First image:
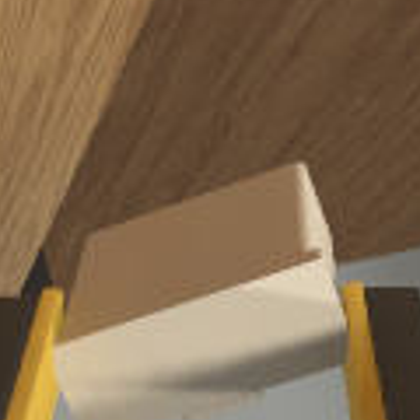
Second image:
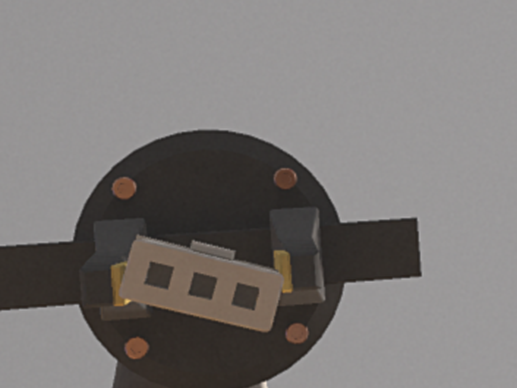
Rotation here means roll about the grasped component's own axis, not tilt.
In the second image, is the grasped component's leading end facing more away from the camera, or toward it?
toward
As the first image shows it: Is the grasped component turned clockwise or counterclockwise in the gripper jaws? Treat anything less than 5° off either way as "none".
counterclockwise
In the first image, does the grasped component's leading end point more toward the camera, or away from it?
away
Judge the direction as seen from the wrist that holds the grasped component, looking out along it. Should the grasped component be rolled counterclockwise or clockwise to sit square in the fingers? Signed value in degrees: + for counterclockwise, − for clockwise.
-19
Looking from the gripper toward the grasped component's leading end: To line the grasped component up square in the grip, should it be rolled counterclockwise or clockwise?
clockwise
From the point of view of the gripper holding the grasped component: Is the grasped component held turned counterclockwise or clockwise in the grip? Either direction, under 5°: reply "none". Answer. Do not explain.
counterclockwise
